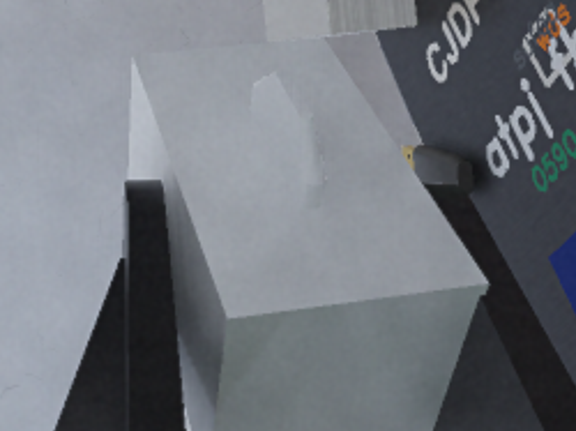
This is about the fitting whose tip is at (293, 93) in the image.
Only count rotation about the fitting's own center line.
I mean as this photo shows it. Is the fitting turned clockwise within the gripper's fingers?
no

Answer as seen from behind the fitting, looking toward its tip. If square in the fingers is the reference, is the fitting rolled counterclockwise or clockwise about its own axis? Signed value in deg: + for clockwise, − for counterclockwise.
+10

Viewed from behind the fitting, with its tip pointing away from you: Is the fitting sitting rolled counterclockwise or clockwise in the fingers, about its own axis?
clockwise

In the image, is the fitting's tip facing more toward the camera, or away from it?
toward
